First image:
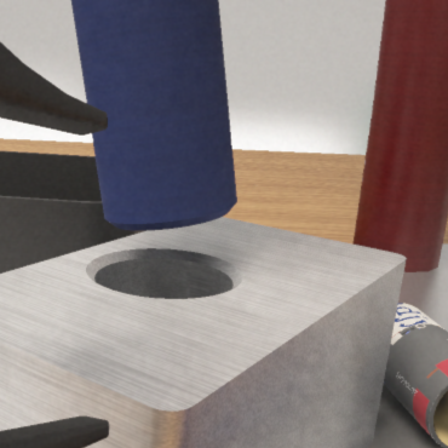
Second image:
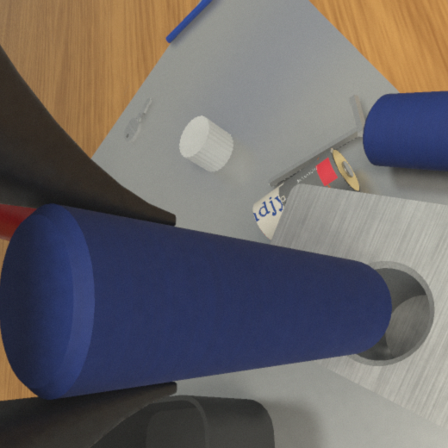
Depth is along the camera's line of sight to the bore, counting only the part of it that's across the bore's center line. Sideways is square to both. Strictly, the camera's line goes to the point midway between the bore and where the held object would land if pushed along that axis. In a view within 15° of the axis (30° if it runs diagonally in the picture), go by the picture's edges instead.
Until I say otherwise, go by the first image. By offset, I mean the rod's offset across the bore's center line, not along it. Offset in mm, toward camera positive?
-4.9 mm
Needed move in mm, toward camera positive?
4.9 mm
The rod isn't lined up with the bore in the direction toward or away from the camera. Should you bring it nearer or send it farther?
Nearer
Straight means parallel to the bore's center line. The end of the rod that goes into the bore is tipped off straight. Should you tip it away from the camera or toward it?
away
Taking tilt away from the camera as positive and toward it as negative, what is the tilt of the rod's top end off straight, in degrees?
+2°
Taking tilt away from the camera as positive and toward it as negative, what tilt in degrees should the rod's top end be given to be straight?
-2°
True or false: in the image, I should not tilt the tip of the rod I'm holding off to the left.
False
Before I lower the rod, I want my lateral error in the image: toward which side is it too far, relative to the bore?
The right.
